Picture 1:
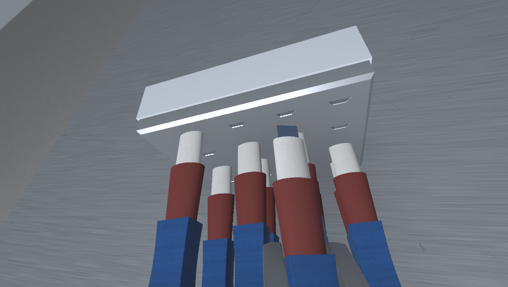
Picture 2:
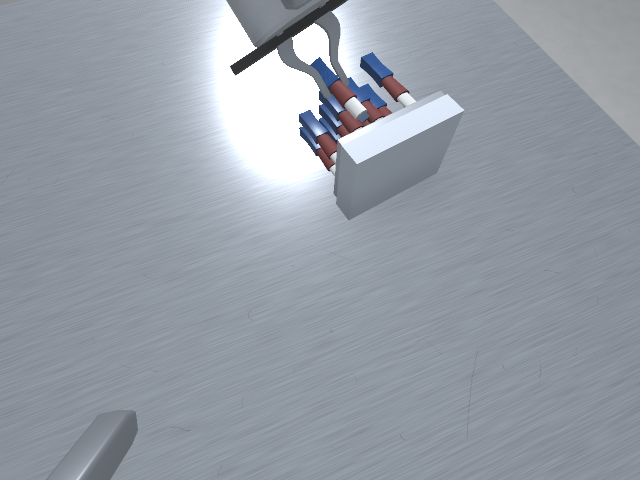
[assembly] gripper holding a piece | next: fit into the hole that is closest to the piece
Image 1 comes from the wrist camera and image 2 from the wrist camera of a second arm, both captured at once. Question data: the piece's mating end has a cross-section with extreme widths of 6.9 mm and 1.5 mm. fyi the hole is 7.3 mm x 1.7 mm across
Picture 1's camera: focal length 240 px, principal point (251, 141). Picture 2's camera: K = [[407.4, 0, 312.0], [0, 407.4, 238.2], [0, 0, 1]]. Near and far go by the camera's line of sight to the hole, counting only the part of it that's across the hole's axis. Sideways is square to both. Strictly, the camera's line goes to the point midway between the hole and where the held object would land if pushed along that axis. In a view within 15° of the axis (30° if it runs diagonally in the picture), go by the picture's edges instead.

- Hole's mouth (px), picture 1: (285, 114)
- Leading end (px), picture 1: (286, 126)
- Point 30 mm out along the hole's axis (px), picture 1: (297, 193)
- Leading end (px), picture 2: (366, 120)
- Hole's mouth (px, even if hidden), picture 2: (371, 129)
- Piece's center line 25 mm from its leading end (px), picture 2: (346, 98)
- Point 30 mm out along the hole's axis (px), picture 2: (347, 102)
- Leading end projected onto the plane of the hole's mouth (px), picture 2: (372, 127)
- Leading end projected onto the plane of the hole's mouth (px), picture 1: (283, 109)
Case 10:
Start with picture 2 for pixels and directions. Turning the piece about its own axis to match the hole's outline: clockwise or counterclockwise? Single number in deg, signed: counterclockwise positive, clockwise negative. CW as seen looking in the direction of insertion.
25
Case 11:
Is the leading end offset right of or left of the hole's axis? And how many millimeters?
1.5 mm right
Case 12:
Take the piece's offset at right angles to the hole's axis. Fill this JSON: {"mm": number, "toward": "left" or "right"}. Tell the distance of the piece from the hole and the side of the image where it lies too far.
{"mm": 1.5, "toward": "right"}
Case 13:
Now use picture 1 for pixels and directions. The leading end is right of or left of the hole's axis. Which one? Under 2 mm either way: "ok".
ok
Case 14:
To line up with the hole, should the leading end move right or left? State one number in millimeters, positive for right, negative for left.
0.4
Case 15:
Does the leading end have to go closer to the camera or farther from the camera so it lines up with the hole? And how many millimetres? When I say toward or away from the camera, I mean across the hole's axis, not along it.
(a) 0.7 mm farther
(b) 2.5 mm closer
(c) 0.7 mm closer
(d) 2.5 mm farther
d
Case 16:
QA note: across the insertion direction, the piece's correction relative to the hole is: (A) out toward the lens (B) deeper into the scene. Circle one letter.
B
